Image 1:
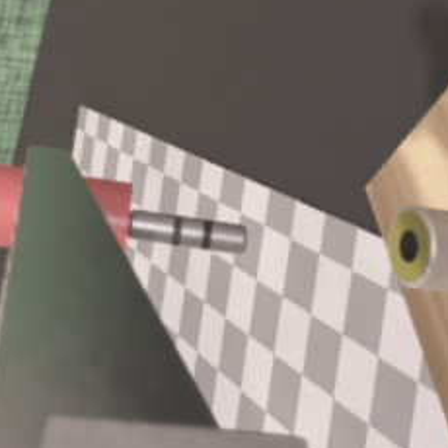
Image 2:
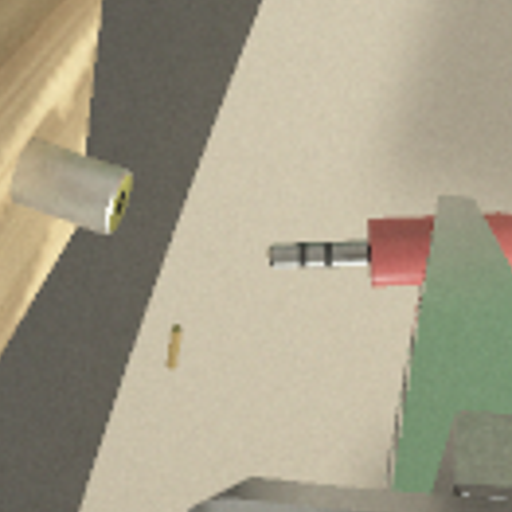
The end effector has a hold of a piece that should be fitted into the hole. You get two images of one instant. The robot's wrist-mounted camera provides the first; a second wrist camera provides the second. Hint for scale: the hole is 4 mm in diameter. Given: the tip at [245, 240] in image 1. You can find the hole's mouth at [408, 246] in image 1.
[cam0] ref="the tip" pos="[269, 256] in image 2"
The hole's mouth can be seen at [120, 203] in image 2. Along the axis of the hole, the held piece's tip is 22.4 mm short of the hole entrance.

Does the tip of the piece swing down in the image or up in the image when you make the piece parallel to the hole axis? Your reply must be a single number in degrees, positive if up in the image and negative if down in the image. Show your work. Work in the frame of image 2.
Tip at [269, 256]
30 mm back along its center line: [484, 246]
If it were straight, that would be at [477, 316]
The difference has a component of 69.0 px up in the image
At about 7.1 px/mm, that's 69.0 / 7.1 = 9.7 mm
Its back end leans asin(9.7 / 30) = 19° that way, so its tip points down in the image
So: 19
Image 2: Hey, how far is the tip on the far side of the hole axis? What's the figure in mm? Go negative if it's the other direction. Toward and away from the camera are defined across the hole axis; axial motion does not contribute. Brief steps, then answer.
Image 2: tip at [269, 256], hole at [120, 203]
Image 1: tip at [245, 240], hole at [408, 246]
Let g be the gap along the axis, d the offset away from image 2's camera, and s the offset downward in image 2
s ≈ 0.8 mm
In image 2 it looks 21.7 mm out along the axis: 0.98 g + 0.21 d = 21.7
In image 1 it looks 1.2 mm across the axis (down is positive): -0.99 d + 0.13 s = 1.2
Solving: g = 22.4 mm, d = -1.1 mm
So: -1.1
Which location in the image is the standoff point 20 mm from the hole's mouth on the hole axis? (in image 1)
[262, 231]
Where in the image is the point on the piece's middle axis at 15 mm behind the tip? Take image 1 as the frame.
[119, 222]
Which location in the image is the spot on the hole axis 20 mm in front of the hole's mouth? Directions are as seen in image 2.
[254, 246]
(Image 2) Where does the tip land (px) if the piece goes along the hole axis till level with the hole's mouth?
[116, 208]
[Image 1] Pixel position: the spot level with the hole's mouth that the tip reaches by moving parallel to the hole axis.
[411, 256]
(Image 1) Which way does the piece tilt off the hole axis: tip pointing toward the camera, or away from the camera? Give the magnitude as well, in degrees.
19° toward
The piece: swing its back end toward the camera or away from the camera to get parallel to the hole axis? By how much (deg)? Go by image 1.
19° toward
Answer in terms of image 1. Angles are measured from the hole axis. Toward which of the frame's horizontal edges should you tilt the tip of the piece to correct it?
Toward the top edge
